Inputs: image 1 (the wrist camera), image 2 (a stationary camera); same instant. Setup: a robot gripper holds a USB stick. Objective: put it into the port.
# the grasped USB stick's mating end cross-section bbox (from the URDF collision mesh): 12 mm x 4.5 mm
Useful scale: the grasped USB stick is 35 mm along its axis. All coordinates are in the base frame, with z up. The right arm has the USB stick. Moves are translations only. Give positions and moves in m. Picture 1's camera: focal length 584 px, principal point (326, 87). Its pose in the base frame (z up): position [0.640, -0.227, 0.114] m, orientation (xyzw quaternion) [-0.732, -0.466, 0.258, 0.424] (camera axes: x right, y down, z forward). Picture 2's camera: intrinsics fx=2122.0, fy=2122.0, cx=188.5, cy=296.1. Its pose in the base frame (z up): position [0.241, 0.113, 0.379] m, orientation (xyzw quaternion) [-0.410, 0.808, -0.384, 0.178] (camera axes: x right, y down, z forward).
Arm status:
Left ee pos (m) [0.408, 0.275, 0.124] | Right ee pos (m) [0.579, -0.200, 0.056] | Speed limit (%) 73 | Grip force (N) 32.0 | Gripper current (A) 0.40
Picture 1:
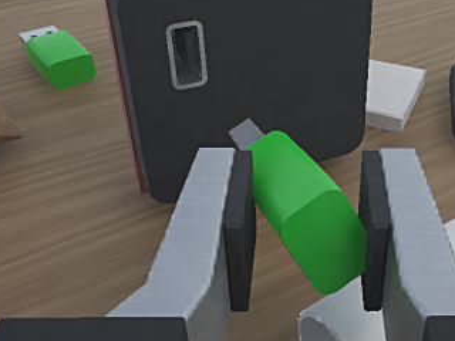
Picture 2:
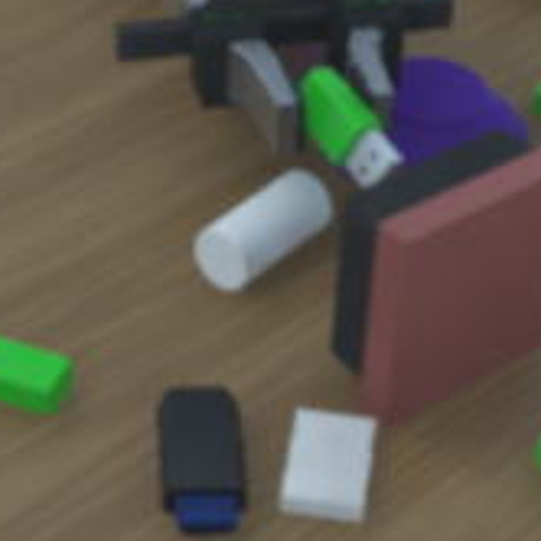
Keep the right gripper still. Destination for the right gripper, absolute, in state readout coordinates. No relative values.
[0.579, -0.200, 0.056]

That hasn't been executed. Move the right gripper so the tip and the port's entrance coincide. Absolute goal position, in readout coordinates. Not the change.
[0.555, -0.205, 0.065]

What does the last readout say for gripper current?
0.40 A
